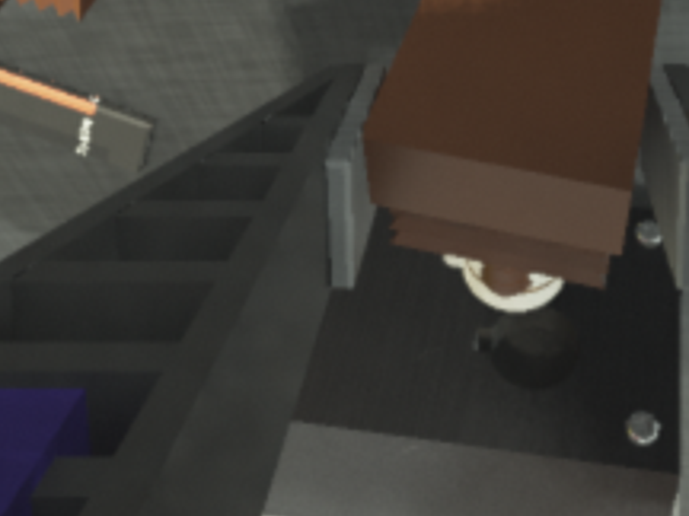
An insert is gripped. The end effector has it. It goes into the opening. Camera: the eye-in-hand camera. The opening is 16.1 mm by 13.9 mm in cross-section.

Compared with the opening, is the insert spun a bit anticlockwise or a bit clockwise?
clockwise

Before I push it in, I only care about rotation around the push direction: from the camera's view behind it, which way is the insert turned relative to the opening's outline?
Clockwise

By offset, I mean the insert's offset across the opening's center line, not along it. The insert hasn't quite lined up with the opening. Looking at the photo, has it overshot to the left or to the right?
It has overshot to the left.

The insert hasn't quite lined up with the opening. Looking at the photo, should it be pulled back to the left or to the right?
It should be pulled back to the right.

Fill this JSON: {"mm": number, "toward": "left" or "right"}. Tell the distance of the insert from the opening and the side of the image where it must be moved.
{"mm": 3, "toward": "right"}

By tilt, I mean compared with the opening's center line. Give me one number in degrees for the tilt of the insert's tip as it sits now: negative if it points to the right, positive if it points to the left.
+2°

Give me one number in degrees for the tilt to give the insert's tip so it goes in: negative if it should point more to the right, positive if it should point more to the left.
-2°

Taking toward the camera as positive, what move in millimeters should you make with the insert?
-5 mm

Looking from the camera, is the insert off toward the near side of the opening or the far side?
Near side

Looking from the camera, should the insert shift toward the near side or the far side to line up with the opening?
Far side
